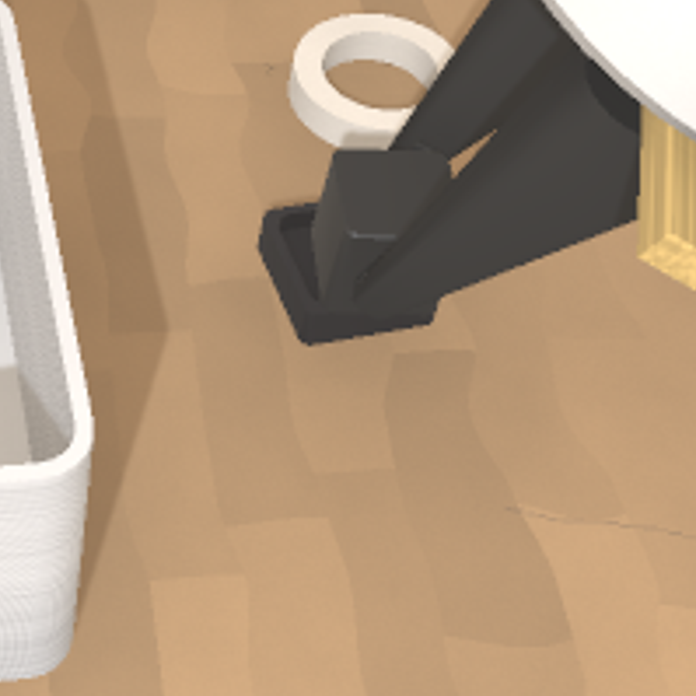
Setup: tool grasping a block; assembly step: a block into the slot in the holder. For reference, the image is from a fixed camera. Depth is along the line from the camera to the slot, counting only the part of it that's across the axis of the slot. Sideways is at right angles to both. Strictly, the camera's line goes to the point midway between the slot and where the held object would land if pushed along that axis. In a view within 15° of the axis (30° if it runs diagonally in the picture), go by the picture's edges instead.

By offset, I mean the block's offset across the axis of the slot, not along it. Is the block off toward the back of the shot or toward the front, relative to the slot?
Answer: Toward the front

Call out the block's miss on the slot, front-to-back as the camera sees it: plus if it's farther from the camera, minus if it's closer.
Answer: -4.0 mm

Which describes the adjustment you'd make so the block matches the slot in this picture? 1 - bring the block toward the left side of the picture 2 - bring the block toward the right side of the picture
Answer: 1

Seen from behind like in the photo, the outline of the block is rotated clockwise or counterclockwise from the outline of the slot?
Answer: clockwise

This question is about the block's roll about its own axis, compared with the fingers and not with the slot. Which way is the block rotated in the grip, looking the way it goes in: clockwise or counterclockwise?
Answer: counterclockwise

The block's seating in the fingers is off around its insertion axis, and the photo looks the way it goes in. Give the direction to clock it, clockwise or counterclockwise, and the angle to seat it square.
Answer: clockwise, 15°

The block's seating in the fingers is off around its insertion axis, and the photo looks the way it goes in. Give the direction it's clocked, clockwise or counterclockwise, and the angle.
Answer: counterclockwise, 15°
